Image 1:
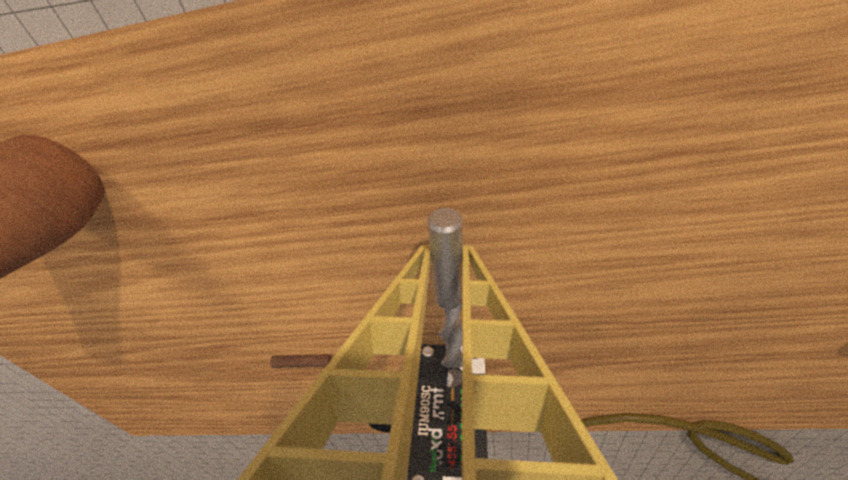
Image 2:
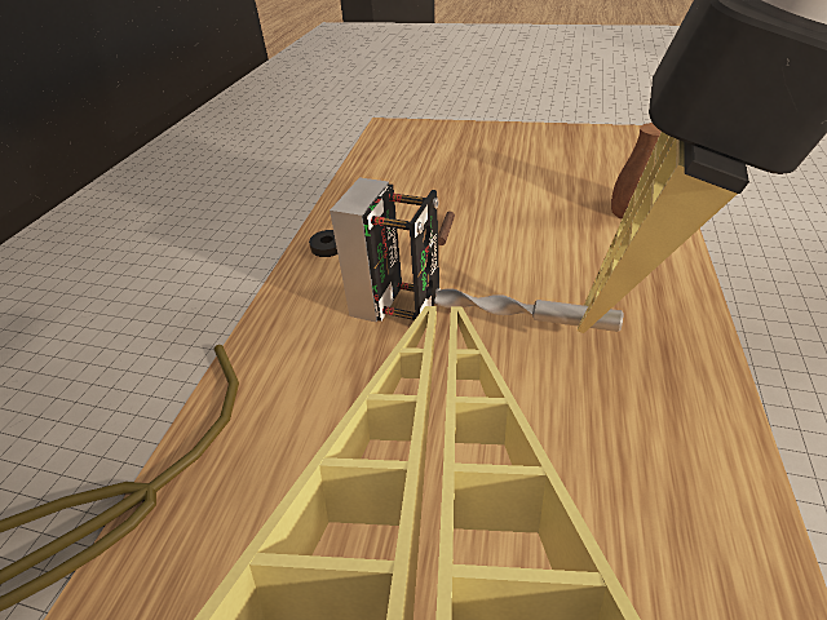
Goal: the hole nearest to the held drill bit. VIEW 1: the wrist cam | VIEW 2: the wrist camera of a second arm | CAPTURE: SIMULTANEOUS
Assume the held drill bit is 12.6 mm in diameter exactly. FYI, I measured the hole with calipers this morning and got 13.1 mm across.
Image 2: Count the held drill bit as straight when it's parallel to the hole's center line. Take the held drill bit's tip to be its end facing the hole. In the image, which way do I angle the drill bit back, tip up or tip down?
Tip up
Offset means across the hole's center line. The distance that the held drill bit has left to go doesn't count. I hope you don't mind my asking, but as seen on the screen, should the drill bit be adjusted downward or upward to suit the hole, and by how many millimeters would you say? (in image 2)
Upward, 3.5 mm
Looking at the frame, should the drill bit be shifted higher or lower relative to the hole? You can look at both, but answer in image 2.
Higher
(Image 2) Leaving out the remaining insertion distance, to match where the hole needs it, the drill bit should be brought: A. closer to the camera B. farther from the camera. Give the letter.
A
